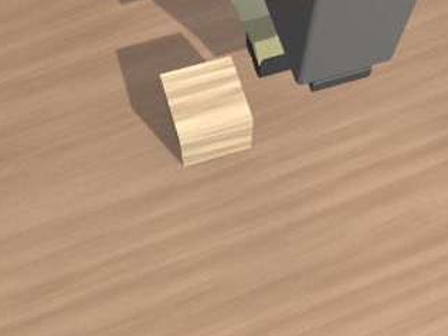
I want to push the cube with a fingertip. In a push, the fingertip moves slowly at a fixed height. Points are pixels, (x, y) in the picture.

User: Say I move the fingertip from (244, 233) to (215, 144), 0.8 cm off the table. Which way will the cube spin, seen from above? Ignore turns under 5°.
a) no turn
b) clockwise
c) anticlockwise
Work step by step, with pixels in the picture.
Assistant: In the picture, it goes mostly up.
The center of mass is at (206, 112). Projected to the push's height, it's at (207, 119).
The push's line passes through the center of mass.
Pushing up, through the center of mass, slides it with almost no turn.
Answer: a
